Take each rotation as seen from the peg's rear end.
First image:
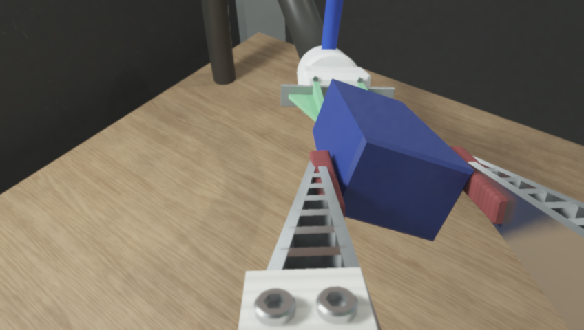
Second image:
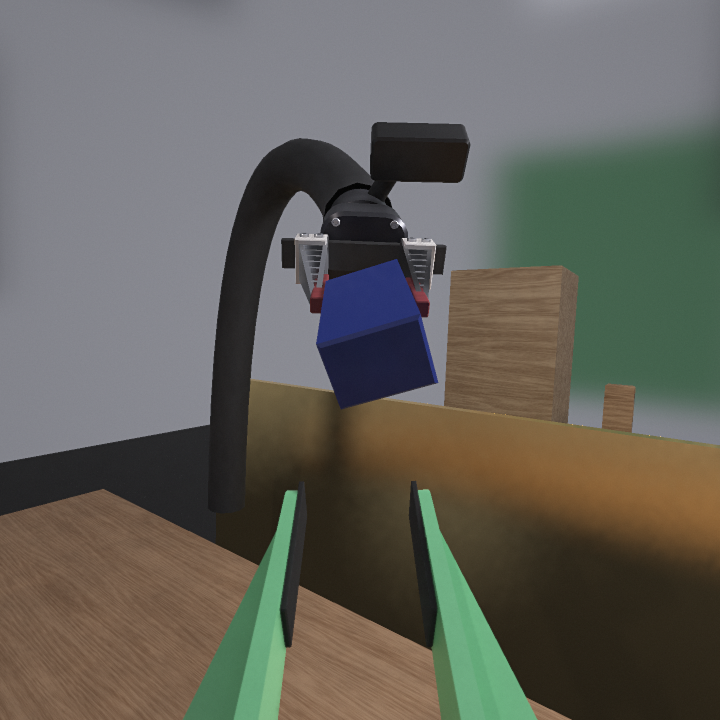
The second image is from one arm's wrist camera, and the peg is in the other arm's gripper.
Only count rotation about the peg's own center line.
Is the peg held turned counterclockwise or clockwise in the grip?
Clockwise

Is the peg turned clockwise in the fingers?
Yes

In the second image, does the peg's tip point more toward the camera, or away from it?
Toward
